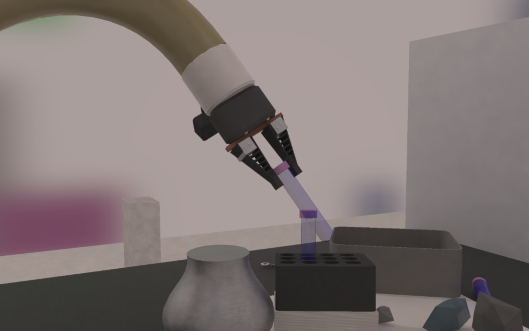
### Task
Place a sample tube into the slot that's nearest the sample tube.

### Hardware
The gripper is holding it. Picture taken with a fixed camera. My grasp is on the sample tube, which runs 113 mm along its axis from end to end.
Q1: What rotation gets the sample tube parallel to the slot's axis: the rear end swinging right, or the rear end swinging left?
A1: right
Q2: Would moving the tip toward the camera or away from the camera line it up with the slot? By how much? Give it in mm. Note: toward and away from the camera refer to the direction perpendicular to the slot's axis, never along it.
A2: Unclear from this view: somewhere between 16 mm toward and 11 mm away. I'd look again from closer, or from another side.
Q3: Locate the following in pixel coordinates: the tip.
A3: (330, 240)
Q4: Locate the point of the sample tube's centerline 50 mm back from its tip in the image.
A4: (306, 207)
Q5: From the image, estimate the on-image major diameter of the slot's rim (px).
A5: 17 px
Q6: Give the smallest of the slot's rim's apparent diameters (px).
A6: 3 px
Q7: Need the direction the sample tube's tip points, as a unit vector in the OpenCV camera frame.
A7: [0.57, 0.82, -0.05]
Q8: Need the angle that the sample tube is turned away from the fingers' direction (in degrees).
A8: 0°
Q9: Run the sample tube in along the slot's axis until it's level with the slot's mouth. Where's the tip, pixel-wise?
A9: (330, 262)
